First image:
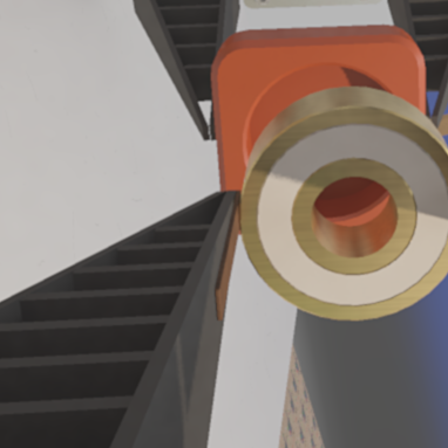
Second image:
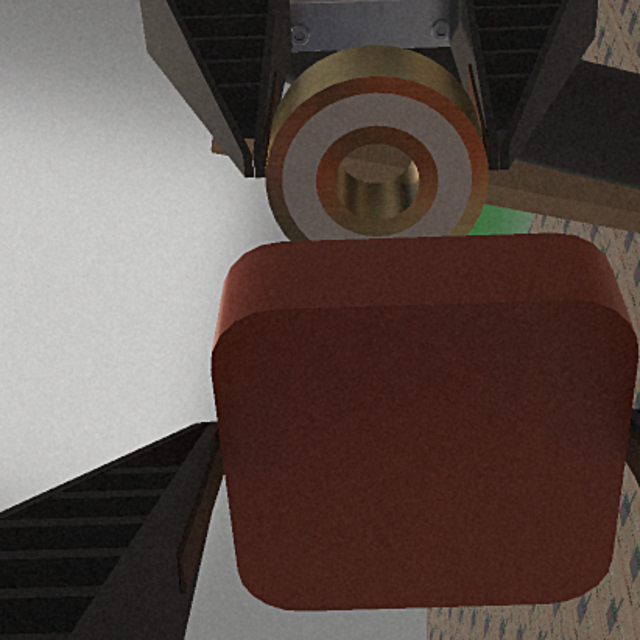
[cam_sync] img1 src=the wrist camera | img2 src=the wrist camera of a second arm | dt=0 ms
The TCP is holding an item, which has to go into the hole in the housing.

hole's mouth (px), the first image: [326, 144]
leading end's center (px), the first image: [350, 189]
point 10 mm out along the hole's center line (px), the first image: [327, 158]
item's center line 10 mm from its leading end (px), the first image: [353, 210]
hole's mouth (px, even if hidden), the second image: [409, 394]
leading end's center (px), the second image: [377, 182]
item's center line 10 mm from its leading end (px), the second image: [376, 155]
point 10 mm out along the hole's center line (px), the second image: [406, 349]
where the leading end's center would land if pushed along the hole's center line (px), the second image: [384, 355]
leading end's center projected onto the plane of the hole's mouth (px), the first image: [339, 117]
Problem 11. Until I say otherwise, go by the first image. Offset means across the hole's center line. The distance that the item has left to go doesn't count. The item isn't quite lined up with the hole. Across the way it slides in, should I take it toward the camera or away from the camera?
away
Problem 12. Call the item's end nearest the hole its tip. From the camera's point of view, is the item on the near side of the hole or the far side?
The near side.
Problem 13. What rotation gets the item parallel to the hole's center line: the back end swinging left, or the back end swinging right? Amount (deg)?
0°
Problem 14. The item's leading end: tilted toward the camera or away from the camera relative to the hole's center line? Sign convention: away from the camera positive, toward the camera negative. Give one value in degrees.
0
